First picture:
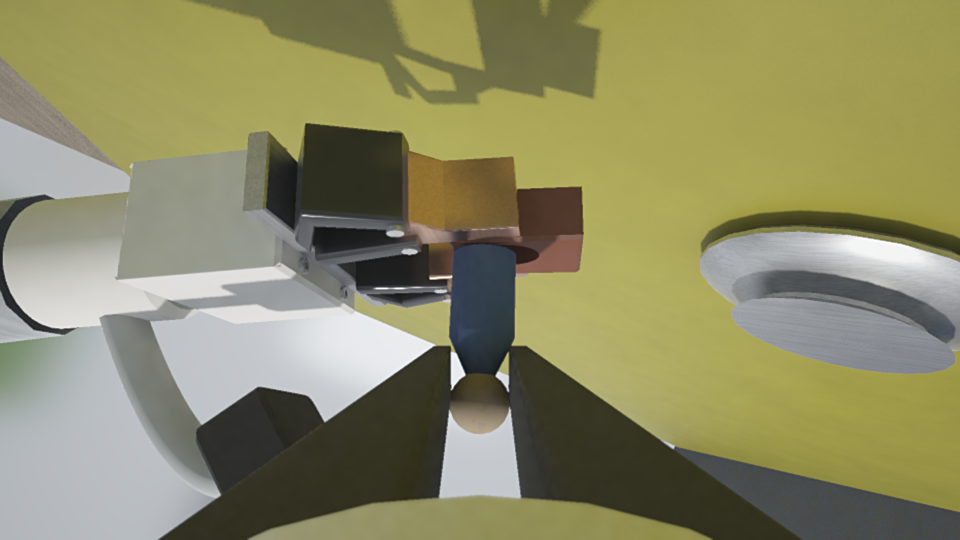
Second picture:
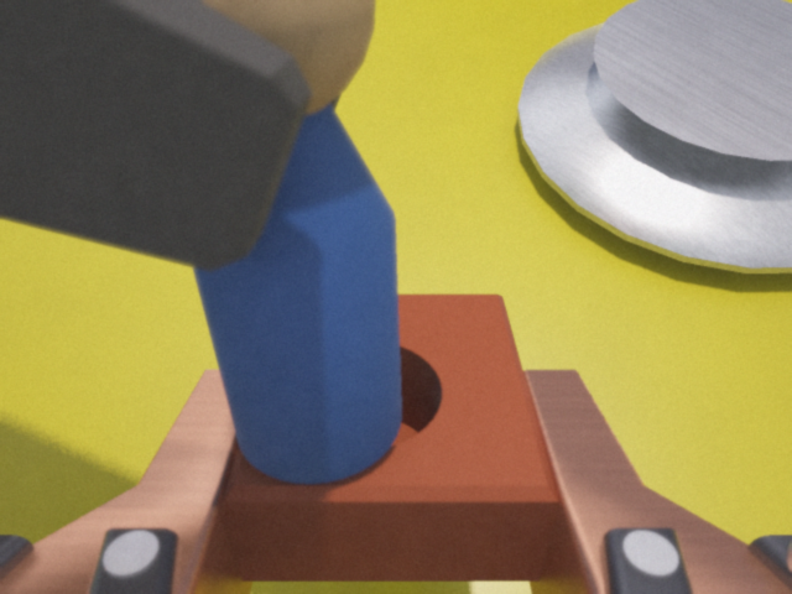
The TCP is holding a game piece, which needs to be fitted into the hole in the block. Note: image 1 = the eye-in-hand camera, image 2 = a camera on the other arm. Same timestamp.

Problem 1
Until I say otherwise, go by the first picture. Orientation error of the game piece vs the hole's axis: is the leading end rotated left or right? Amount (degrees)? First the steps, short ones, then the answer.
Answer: Leading end at (484, 254)
50 mm back along its center line: (478, 424)
If it were straight, that would be at (482, 424)
The difference has a component of 3.2 px left
At about 3.59 px/mm, that's 3.2 / 3.59 = 0.9 mm
Its rear end leans asin(0.9 / 50) = 1° that way, so its leading end points right
=> 1° right

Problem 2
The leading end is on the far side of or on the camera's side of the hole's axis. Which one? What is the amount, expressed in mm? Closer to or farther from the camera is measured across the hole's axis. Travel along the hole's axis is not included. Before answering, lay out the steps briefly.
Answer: The first picture: leading end at (484, 254), hole at (506, 255)
The second picture: leading end at (320, 420), hole at (361, 389)
Let g be the gap along the axis, d the offset away from the first picture's camera, and s the offset to the right in the first picture
s ≈ -6.7 mm
In the first picture it looks -0.4 mm out along the axis: 0.95 g + 0.3 d + 0.01 s = -0.4
In the second picture it looks -4.9 mm across the axis (right is positive): 0.99 d + 0.17 s = -4.9
Solving: g = 0.8 mm, d = -3.8 mm
=> 3.8 mm to the camera's side

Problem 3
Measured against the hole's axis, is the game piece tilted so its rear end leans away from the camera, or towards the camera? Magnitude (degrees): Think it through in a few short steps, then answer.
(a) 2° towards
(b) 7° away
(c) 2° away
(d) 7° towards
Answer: If it were straight, the game piece would be seen about 72° from end-on
It's seen about 70° from end-on
Its rear end leans 72 - 70 = 2° towards the camera, so its leading end points away from the camera
=> a
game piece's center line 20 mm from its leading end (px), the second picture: (299, 275)
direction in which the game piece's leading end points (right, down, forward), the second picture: [0.03, 0.81, 0.58]
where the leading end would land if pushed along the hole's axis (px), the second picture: (320, 425)
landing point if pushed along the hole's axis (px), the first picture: (484, 251)
